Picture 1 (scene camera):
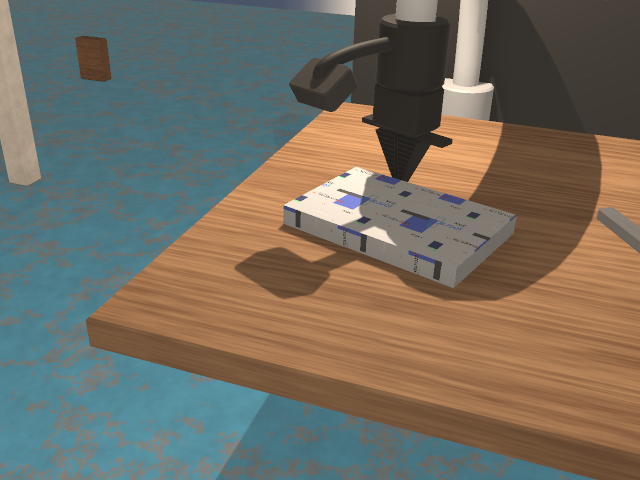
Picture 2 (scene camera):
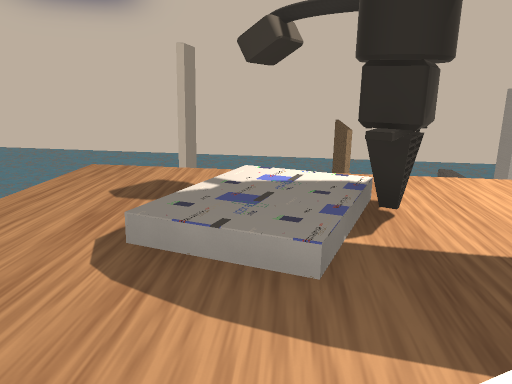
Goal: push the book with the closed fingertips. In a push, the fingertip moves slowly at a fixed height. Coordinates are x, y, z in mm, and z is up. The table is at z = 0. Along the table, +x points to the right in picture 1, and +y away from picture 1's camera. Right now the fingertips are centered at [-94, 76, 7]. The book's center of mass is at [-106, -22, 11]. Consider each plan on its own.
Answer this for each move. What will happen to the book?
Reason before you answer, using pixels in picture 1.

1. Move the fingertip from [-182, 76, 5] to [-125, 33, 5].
Center of mass: [398, 219]
Path: [322, 183] to [375, 200]
Looking along the push, its line passes 33 mm left of the center of mass.
Pushing on the left turns it clockwise.
Answer: It slides, and turns clockwise by about 10° (seen from above).

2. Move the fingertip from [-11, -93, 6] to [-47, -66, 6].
Center of mass: [398, 219]
Path: [509, 261] to [464, 245]
The line of the push goes through the center of mass.
That leaves almost no lever to turn it.
Answer: It slides along with almost no turn.

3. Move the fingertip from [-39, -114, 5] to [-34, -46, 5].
Center of mass: [398, 219]
Path: [483, 273] to [474, 236]
Looking along the push, its line passes 74 mm right of the center of mass.
Pushing on the right turns it counterclockwise.
Answer: It slides, and turns counterclockwise by about 15° (seen from above).

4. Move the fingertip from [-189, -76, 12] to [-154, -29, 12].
Center of mass: [398, 219]
Path: [316, 242] to [351, 220]
Looking along the push, its line passes 34 mm left of the center of mass.
Pushing on the left turns it clockwise.
Answer: It slides, and turns clockwise by about 15° (seen from above).

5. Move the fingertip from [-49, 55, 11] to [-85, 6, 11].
Center of mass: [398, 219]
Path: [443, 188] to [415, 207]
The line of the push goes through the center of mass.
That leaves almost no lever to turn it.
Answer: It slides along with almost no turn.

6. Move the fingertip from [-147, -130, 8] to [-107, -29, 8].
Center of mass: [398, 219]
Path: [364, 277] to [398, 224]
Looking along the push, its line passes 2 mm right of the center of mass.
That leaves almost no lever to turn it.
Answer: It slides along with almost no turn.
